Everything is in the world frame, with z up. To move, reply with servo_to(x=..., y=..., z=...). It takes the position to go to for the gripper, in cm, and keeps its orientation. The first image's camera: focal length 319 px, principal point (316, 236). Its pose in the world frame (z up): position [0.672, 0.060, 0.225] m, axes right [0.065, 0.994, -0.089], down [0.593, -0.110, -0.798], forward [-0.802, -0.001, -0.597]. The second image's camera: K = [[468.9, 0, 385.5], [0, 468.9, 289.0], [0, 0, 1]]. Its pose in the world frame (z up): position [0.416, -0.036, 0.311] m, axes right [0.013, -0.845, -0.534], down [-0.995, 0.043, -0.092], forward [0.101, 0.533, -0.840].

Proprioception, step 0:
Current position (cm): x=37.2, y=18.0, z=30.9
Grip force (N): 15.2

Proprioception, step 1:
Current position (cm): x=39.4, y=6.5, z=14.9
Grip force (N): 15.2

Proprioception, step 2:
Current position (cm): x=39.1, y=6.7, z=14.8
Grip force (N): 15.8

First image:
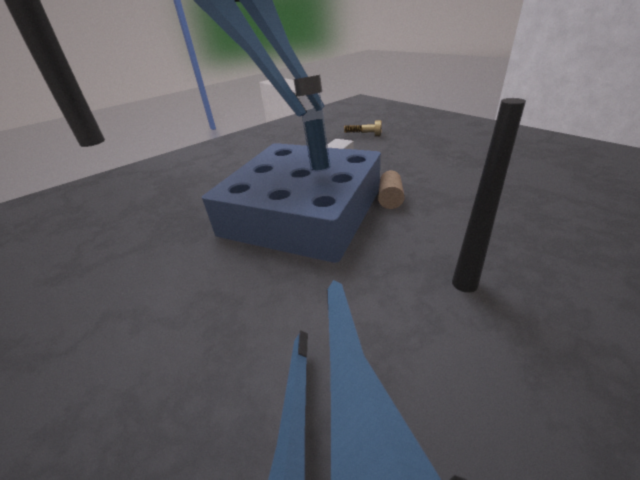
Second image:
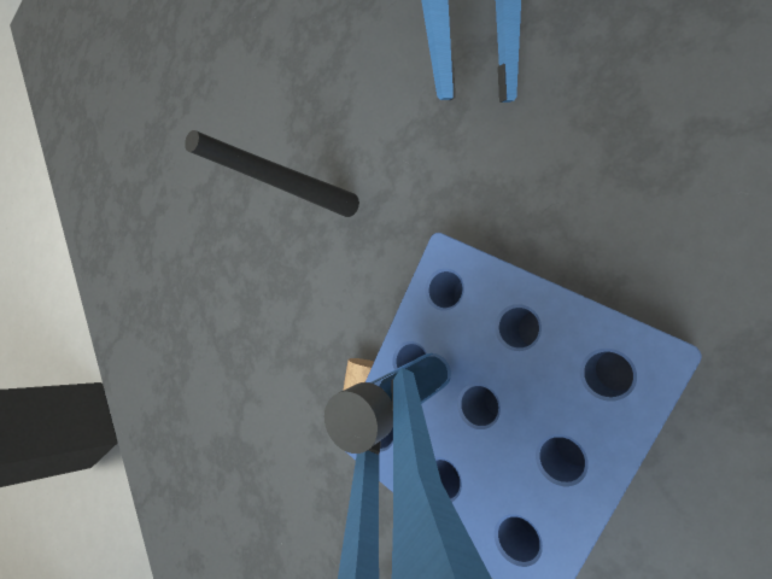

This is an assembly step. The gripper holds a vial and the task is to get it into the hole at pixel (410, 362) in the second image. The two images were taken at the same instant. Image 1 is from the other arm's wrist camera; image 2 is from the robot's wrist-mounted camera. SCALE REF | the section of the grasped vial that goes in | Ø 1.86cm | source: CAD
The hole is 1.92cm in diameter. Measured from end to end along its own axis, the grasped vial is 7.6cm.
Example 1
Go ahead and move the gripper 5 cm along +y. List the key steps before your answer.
Now at x=39.1, y=6.7, z=14.8
Move by x=0.0, y=5.0, z=0.0
x: 39.1 + 0.0 = 39.1
y: 6.7 + 5.0 = 11.7
z: 14.8 + 0.0 = 14.8
So: servo_to(x=39.1, y=11.7, z=14.8)
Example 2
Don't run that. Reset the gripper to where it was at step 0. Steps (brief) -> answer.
Now at x=39.1, y=6.7, z=14.8
Move by x=-1.9, y=11.3, z=16.1
x: 39.1 - 1.9 = 37.2
y: 6.7 + 11.3 = 18.0
z: 14.8 + 16.1 = 30.9
So: servo_to(x=37.2, y=18.0, z=30.9)
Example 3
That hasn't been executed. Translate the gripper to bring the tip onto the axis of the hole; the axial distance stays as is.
servo_to(x=39.4, y=8.6, z=14.8)
